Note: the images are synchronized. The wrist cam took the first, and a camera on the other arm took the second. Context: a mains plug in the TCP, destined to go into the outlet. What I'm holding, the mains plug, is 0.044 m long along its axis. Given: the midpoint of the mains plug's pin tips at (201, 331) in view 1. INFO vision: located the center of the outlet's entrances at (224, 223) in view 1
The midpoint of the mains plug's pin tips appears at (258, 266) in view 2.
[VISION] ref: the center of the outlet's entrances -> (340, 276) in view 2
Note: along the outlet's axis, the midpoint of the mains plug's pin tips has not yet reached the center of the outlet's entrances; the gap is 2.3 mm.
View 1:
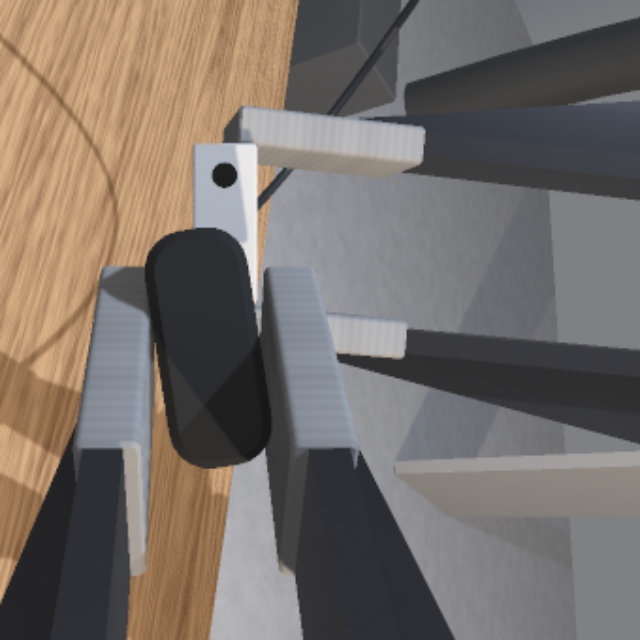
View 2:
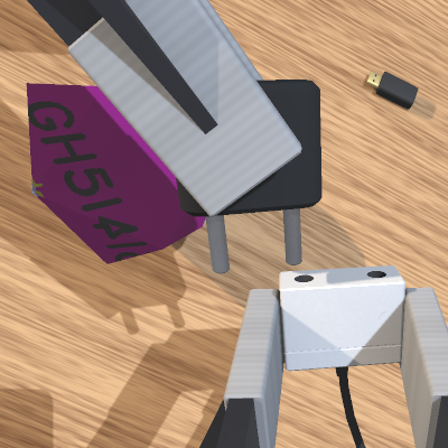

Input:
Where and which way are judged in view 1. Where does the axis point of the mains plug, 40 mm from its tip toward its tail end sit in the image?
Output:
(207, 346)
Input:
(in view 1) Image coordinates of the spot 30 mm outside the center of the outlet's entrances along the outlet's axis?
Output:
(222, 209)
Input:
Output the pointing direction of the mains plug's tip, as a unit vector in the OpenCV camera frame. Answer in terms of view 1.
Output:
[0.00, 0.01, 1.00]
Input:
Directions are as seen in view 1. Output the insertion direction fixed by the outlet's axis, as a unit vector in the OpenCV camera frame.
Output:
[0.06, 0.00, 1.00]
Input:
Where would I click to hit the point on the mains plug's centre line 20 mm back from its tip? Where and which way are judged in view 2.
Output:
(251, 191)
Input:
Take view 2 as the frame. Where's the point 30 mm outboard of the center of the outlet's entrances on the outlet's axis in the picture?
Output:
(338, 157)
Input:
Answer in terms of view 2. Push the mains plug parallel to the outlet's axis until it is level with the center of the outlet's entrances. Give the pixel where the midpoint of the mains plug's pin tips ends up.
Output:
(259, 275)
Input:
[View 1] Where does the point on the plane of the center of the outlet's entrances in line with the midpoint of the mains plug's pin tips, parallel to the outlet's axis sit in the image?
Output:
(202, 330)
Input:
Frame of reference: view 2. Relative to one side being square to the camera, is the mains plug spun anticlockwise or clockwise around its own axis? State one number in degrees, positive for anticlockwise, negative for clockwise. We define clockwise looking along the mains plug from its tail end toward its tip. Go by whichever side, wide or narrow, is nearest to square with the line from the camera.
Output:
+5.2
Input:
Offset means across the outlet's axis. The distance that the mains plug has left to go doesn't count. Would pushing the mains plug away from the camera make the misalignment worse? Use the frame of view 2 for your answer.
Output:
Yes
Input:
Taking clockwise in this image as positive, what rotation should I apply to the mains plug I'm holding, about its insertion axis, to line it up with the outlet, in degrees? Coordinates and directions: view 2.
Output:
+8.8°
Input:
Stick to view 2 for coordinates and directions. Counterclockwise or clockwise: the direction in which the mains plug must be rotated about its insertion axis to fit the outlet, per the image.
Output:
clockwise
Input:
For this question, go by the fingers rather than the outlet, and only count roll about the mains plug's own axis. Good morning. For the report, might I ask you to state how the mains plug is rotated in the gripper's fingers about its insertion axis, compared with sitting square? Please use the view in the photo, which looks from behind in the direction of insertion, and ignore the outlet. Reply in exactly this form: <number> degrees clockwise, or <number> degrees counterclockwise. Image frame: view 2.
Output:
8.8 degrees counterclockwise
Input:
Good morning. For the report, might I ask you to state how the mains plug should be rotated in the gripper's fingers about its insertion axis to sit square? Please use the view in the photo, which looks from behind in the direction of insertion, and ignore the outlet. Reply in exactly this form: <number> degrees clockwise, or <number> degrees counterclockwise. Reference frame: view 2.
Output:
8.8 degrees clockwise
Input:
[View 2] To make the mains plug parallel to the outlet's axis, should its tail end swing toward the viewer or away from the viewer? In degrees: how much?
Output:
Away, 3.5 degrees
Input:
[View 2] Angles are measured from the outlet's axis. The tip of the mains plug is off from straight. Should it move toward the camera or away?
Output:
toward
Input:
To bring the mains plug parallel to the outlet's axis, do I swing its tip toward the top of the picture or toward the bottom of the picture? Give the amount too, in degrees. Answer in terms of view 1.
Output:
Up, 0.3 degrees
